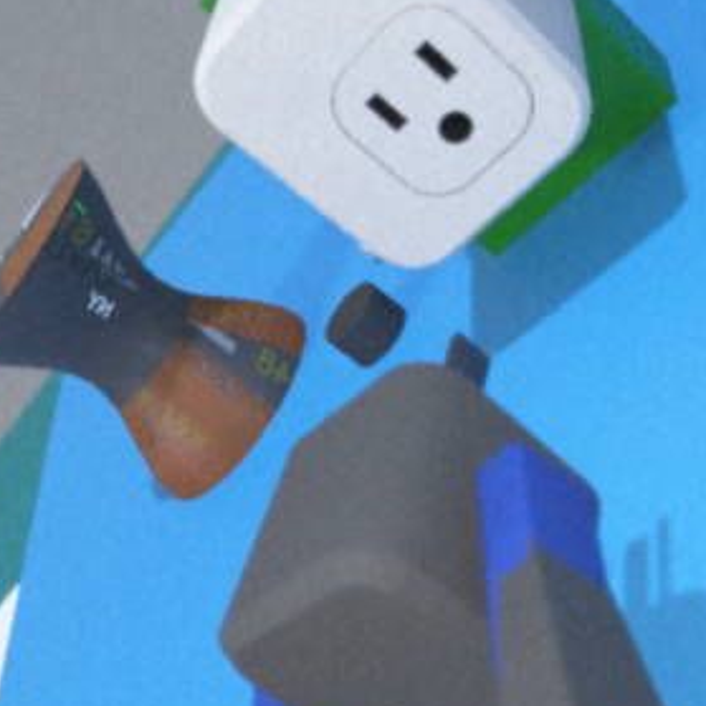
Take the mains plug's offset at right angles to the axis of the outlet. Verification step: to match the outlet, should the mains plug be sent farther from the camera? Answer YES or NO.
NO

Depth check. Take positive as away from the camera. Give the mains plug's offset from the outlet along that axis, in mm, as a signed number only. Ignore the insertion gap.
+6.6

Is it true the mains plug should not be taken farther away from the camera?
Yes

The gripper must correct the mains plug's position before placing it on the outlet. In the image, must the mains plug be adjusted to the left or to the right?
To the left

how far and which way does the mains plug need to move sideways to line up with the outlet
5.8 mm left

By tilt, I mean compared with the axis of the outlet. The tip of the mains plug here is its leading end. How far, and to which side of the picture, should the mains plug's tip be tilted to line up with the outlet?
10° to the left

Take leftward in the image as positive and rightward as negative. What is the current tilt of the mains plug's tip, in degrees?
-10°
